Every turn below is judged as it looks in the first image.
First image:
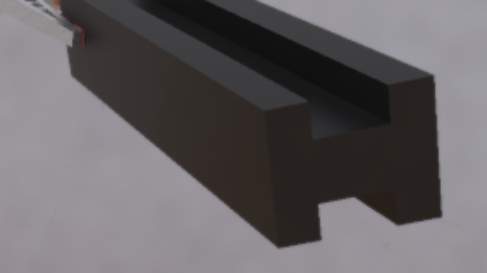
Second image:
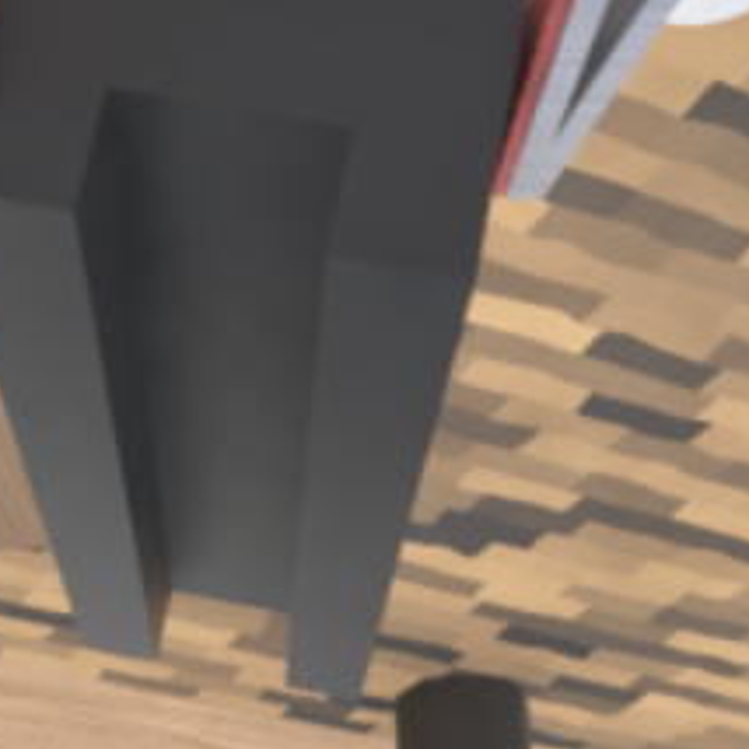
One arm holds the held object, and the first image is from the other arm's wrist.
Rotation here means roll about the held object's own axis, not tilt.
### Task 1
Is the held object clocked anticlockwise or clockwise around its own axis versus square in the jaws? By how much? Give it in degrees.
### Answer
anticlockwise, 11°
